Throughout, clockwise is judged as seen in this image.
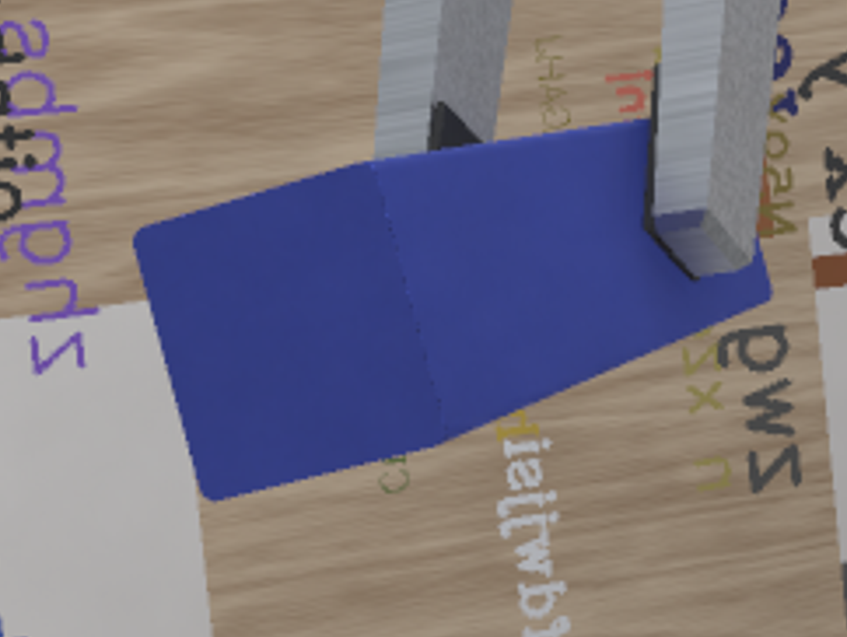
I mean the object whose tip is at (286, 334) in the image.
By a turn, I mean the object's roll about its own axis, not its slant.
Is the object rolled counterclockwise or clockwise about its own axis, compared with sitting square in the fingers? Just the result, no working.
Counterclockwise

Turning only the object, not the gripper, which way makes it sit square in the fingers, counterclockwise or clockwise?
Clockwise

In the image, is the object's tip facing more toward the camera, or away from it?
Toward
